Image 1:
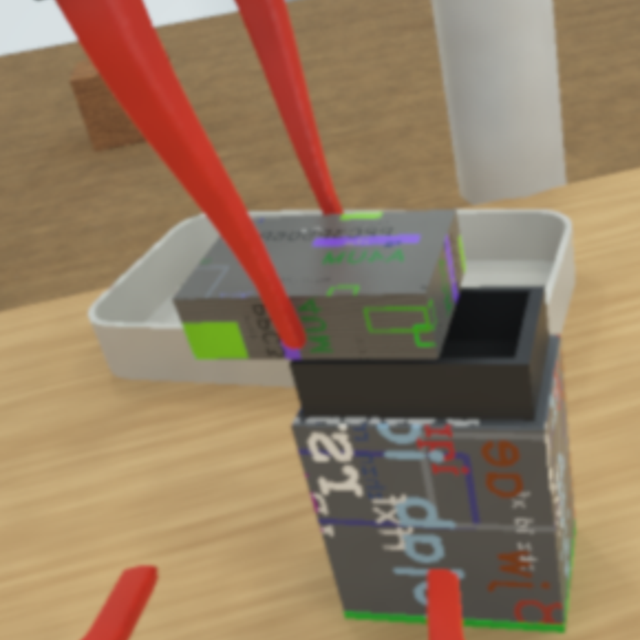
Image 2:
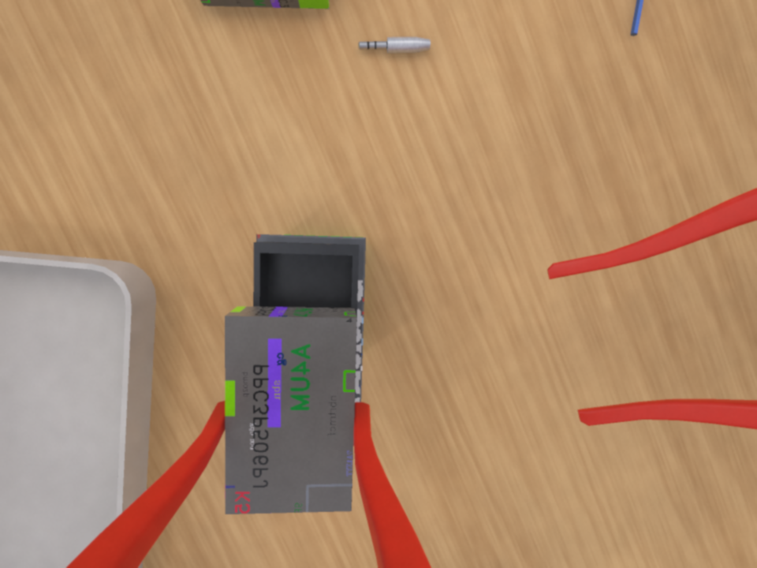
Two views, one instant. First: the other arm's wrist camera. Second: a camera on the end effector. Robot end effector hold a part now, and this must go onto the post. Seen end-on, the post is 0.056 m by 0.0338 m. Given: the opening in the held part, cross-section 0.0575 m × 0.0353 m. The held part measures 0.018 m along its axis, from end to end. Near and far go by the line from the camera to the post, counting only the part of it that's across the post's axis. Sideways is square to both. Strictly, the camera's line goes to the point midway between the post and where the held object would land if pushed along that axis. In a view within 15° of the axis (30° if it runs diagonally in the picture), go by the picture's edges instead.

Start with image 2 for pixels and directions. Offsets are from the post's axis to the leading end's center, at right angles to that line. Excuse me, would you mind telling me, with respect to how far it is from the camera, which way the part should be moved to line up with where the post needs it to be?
Nearer the camera
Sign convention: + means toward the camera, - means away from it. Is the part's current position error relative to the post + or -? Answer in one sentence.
The error is -.
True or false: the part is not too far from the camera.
False
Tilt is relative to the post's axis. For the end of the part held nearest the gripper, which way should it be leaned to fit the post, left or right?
left
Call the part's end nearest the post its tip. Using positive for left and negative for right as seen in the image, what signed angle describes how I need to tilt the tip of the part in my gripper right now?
-2°
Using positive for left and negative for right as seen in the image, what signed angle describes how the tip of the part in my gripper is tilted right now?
2°
